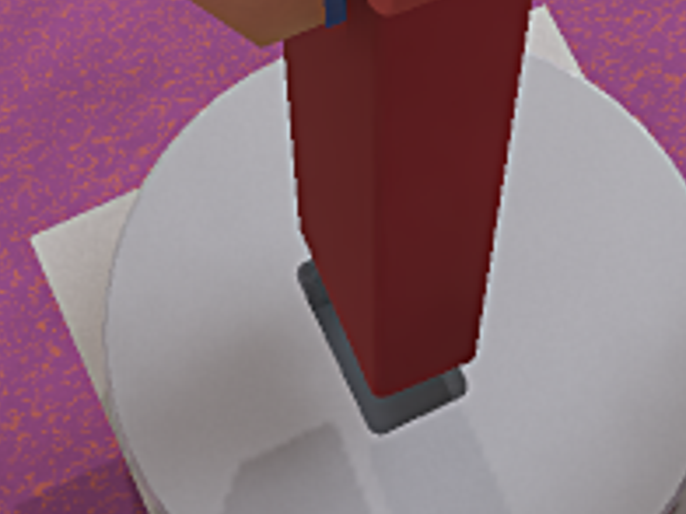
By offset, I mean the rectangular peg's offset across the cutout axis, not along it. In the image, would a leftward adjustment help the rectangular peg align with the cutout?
Yes
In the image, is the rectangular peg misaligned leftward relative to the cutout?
No
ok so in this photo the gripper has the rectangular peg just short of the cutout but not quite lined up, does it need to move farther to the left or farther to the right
farther to the left
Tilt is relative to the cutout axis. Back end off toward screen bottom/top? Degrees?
Toward screen top, 3°
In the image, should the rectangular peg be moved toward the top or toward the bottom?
Top
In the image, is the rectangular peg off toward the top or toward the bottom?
Bottom
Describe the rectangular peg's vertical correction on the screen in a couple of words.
Move it up
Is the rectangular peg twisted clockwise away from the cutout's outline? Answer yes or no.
Yes
